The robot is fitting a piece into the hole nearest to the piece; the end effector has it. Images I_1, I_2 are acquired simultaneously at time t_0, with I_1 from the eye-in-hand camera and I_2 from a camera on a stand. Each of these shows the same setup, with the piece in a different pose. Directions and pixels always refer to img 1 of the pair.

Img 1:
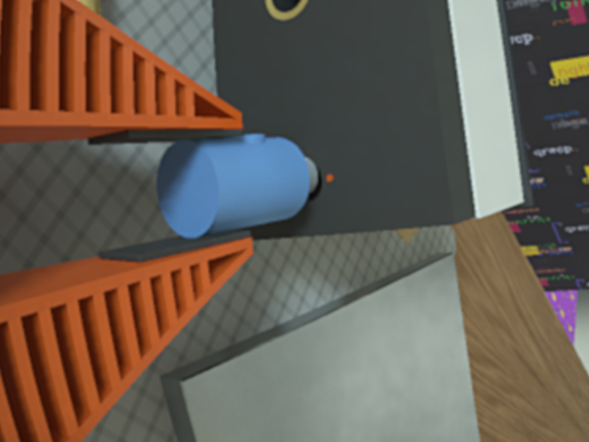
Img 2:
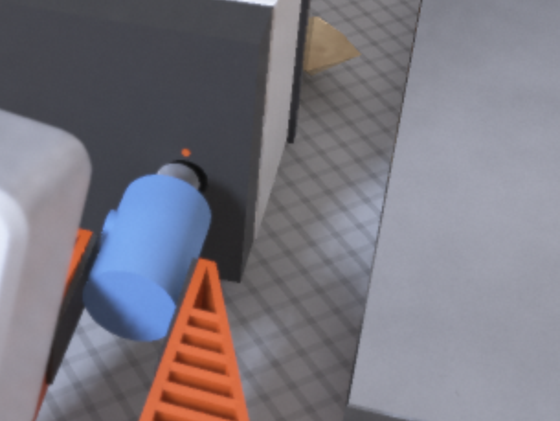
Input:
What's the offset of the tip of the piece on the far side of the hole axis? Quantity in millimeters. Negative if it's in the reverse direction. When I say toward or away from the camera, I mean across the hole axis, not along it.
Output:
0.5

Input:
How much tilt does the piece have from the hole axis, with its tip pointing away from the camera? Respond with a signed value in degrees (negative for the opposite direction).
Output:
0.7

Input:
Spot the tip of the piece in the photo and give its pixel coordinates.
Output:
(303, 175)

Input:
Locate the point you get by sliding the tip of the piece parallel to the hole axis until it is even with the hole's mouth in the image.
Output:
(303, 175)

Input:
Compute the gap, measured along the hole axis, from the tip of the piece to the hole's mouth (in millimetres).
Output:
0.2 mm

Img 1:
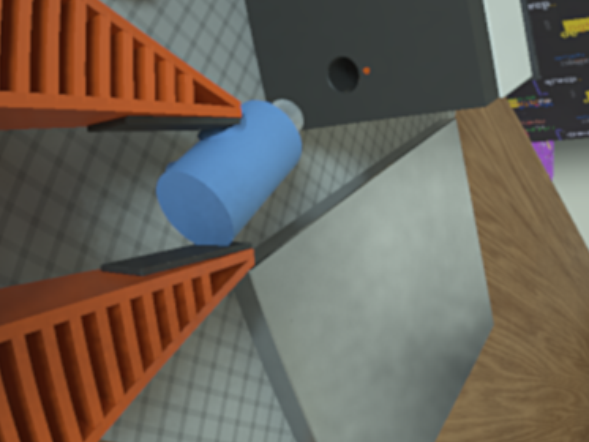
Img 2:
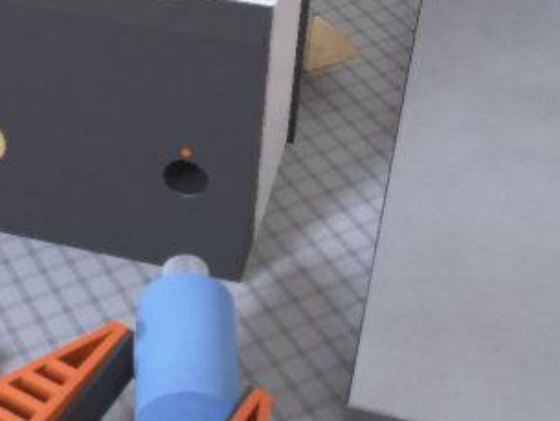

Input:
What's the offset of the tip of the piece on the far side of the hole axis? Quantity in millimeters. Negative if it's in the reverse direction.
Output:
6.3

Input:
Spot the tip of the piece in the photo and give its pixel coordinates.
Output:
(287, 116)

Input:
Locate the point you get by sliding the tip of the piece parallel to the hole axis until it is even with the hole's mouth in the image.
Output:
(333, 97)

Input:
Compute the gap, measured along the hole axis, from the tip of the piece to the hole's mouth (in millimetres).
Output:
26.3 mm

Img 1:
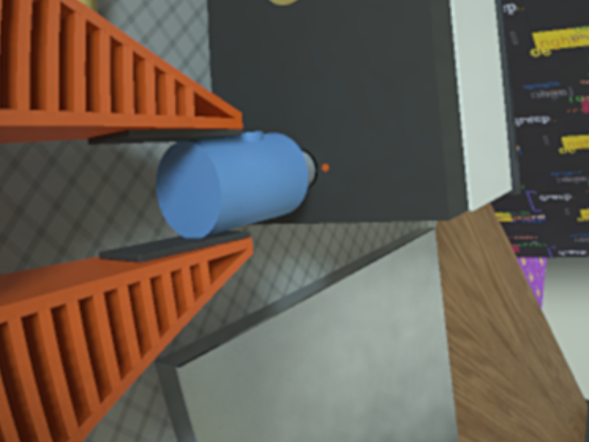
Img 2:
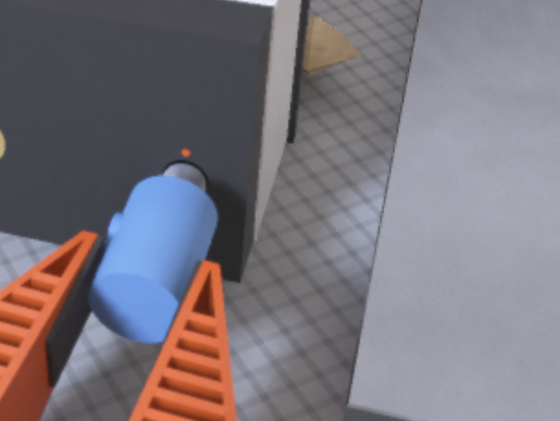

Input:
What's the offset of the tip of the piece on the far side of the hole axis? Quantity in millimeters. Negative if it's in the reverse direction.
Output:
0.2

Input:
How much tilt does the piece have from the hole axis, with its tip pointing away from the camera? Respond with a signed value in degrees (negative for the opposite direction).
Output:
-0.1

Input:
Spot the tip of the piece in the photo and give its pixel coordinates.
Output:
(300, 169)

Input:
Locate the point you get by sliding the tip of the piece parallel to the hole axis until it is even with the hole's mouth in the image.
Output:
(300, 169)

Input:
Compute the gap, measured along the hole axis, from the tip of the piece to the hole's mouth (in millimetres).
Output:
0.2 mm

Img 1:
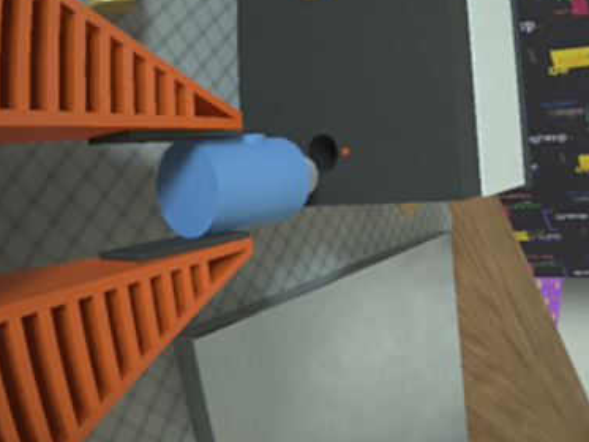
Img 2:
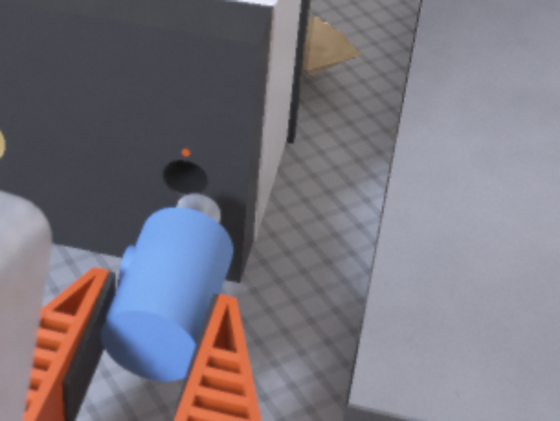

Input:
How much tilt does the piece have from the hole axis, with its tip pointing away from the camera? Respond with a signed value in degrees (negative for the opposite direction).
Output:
0.0

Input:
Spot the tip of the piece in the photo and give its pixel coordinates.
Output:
(303, 175)

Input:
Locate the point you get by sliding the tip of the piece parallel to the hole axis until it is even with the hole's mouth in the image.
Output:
(322, 173)

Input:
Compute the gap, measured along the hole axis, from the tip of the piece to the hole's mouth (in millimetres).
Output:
10.1 mm

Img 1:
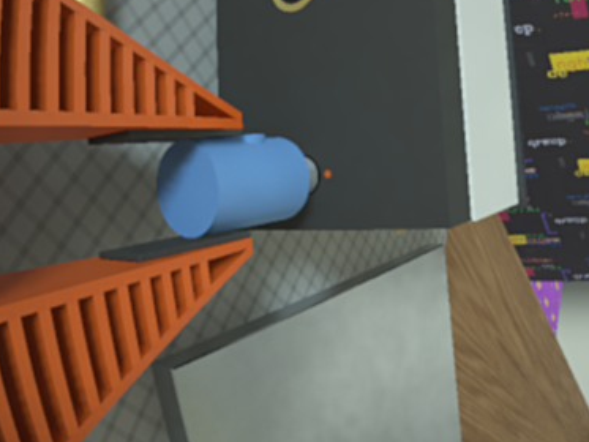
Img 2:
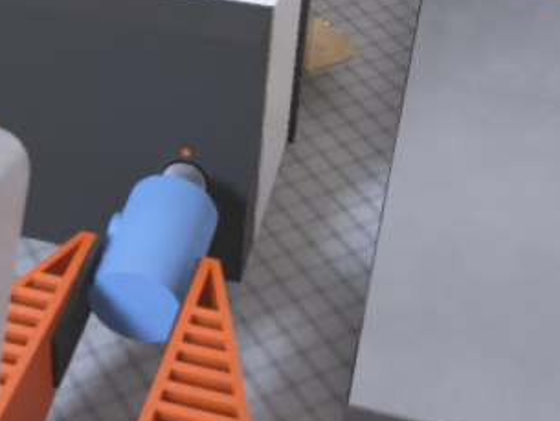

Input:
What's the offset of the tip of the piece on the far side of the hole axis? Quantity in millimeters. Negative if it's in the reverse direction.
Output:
0.0

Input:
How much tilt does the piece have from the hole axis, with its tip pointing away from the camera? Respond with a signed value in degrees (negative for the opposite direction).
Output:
0.0

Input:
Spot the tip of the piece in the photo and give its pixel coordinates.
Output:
(303, 175)

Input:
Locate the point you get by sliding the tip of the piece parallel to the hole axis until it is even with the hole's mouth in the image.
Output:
(303, 175)

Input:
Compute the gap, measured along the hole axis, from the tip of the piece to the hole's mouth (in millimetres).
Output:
0.1 mm

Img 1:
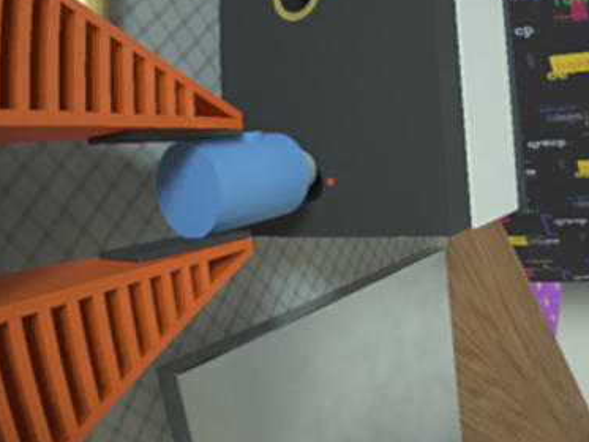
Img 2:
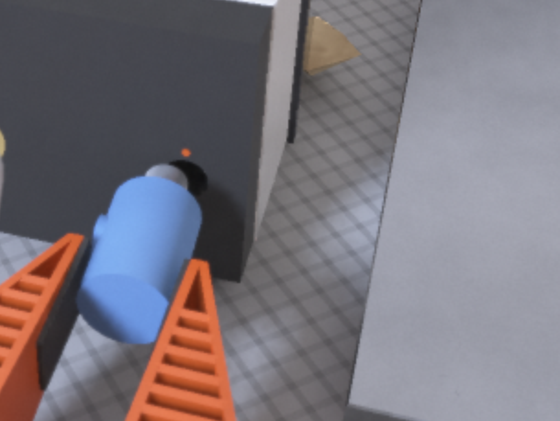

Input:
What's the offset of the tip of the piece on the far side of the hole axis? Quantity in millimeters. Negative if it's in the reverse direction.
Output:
-0.4

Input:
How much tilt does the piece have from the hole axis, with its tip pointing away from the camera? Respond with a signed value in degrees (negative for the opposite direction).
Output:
0.7

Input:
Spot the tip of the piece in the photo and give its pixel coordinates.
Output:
(301, 169)

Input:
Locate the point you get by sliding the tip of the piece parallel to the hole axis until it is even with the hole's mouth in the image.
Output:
(305, 169)

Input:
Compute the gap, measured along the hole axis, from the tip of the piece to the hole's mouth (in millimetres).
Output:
2.2 mm
